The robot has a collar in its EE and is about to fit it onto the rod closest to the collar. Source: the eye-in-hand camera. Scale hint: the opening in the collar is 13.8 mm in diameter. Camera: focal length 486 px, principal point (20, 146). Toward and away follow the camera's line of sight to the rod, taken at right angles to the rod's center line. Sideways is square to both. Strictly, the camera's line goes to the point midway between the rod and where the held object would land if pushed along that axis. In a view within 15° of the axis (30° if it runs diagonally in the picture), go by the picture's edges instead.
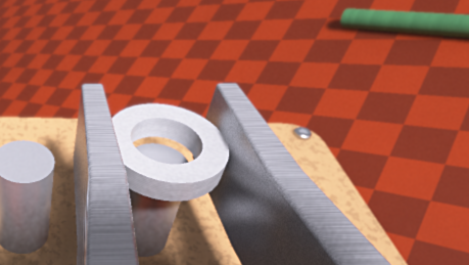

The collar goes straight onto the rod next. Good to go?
Yes. It's lined up and straight, so push it straight on.

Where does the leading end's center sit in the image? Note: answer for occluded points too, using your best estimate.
(160, 158)

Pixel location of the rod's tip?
(158, 163)

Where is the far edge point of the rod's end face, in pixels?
(164, 145)

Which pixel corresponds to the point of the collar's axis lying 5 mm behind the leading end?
(166, 139)

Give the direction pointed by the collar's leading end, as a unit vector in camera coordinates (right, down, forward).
[-0.02, 0.75, 0.66]

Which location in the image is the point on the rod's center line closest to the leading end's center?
(160, 158)

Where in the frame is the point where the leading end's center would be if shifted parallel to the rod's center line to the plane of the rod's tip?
(159, 164)
